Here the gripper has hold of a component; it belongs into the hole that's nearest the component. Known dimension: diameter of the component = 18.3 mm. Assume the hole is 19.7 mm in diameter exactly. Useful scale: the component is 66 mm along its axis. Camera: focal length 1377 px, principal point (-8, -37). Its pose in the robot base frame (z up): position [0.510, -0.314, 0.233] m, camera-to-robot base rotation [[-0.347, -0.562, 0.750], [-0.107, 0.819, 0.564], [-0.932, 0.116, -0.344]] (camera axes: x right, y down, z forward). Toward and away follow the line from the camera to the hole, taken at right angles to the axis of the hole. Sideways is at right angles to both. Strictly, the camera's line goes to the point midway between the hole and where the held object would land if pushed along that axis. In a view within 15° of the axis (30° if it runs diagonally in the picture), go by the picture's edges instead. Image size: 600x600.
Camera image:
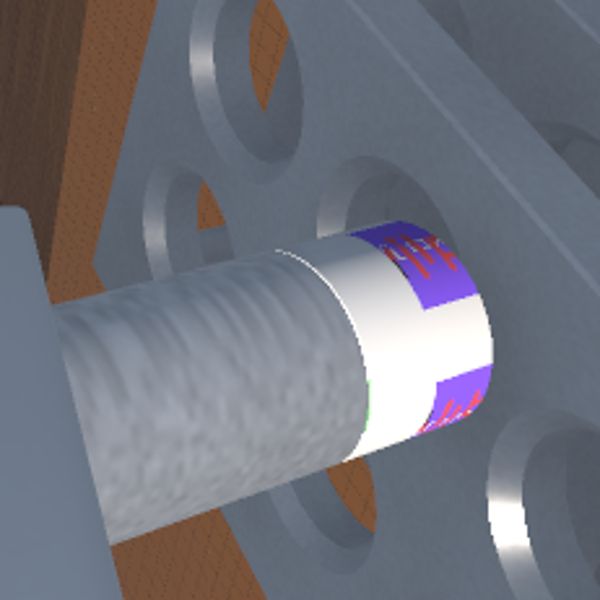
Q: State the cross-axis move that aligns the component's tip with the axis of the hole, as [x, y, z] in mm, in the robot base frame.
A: [5.8, 1.2, 0.0]

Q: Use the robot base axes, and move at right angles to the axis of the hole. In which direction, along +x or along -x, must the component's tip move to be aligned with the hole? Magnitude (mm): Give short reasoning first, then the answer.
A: Move toward the bottom of the picture ≈ -4.0 mm, along [-0.82, 0.57, 0.00]
Move to the far side ≈ 4.3 mm, along [0.57, 0.82, 0.00]
x: -4.0 × -0.82 + 4.3 × 0.57 = 5.7 mm
So: 5.7 mm +x

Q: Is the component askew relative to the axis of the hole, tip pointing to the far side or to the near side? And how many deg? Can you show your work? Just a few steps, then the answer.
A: Tip at (415, 320)
30 mm back along its center line: (143, 402)
If it were straight, that would be at (117, 393)
The difference has a component of 19.1 px to the near side
At about 4.66 px/mm, that's 19.1 / 4.66 = 4.1 mm
Its rear end leans asin(4.1 / 30) = 8° that way, so its tip points to the far side
So: 8° to the far side

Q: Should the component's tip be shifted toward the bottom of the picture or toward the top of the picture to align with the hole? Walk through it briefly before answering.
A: Tip at (415, 320), hole at (388, 279)
Gap along the axis ≈ 1.3 mm
Pushed straight in, it lands at (427, 317)
Its miss has a component of 45.4 px toward the bottom of the picture
Scale that way ≈ 11.28 px/mm
Offset = 45.4 / 11.28 = 4.0 mm
So: up

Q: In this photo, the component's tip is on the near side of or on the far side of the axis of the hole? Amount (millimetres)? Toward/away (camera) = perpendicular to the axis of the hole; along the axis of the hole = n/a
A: 4.3 mm to the near side

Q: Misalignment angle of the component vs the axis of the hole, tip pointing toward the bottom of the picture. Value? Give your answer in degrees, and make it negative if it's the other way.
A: -2

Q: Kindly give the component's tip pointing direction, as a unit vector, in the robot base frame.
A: [0.11, 0.09, -0.99]

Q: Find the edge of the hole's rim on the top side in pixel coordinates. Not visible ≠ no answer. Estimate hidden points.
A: (356, 178)

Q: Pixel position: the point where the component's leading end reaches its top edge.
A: (381, 221)

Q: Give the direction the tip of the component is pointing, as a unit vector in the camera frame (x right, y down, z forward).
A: [0.88, -0.10, 0.47]

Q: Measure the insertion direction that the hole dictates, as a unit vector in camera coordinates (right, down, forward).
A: [0.93, -0.12, 0.34]

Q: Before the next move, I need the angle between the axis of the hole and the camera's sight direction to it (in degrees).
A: 57

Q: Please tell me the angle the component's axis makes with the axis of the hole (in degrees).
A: 8
